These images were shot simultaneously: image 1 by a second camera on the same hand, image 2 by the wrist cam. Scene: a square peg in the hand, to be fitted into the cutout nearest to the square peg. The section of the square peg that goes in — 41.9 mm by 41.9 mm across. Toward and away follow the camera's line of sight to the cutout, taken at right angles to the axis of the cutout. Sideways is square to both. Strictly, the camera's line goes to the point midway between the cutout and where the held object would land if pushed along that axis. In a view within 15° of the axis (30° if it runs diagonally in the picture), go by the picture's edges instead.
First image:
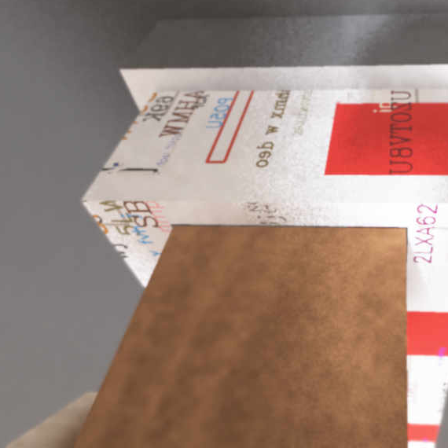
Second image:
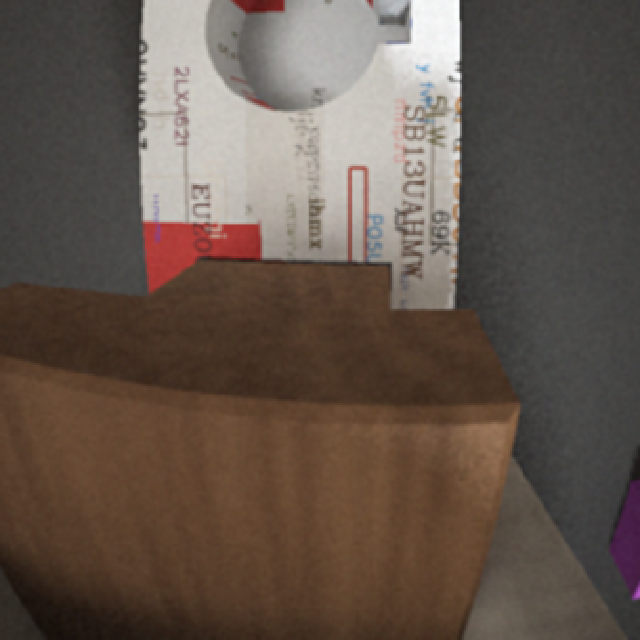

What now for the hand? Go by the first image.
It's lined up and straight, so guide it straight in.
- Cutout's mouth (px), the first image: [304, 291]
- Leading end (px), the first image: [304, 291]
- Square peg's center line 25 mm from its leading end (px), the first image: [284, 413]
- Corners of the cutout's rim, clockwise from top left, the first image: [169, 223], [408, 226], [403, 341], [232, 336]
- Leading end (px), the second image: [293, 351]
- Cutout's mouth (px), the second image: [293, 350]
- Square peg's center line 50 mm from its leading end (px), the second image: [231, 499]
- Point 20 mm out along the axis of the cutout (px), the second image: [275, 394]
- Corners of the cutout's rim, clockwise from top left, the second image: [197, 255], [391, 261], [385, 431], [213, 419]
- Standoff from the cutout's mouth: 0.2 mm
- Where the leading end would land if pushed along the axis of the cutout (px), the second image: [293, 351]
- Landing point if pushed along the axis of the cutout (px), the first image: [304, 291]
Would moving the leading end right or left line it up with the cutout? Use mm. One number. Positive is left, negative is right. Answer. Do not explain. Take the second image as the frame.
0.0
